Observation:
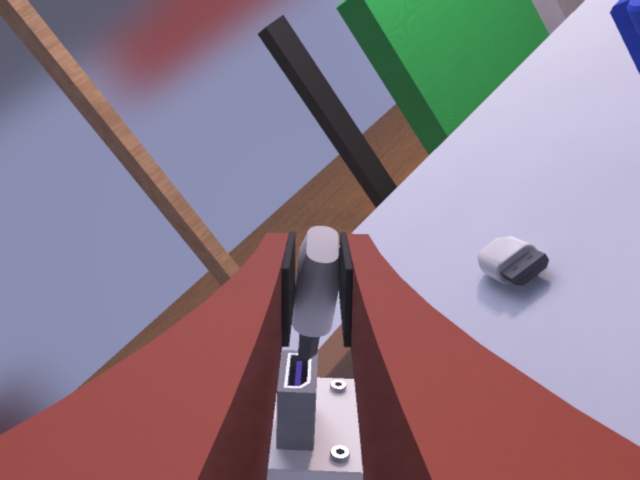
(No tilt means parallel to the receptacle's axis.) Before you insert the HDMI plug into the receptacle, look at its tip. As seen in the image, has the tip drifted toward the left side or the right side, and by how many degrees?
The left side, 4.4 degrees
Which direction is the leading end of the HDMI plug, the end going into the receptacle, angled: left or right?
left
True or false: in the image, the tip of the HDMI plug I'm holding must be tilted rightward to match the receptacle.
True
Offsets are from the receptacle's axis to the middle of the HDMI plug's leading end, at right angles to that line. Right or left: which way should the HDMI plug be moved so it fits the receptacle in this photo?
left
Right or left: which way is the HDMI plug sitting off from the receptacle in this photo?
right
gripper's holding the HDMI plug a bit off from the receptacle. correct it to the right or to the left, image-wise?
to the left
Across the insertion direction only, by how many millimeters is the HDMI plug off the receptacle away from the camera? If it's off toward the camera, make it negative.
-3.7 mm
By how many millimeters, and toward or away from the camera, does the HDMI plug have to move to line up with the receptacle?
3.7 mm away from the camera.
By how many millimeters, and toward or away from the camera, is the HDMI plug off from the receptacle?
3.7 mm toward the camera.
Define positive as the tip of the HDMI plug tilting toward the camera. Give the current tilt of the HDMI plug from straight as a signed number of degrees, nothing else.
-17.5
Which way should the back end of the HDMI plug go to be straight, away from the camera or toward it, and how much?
Away from the camera, 17.5 degrees.
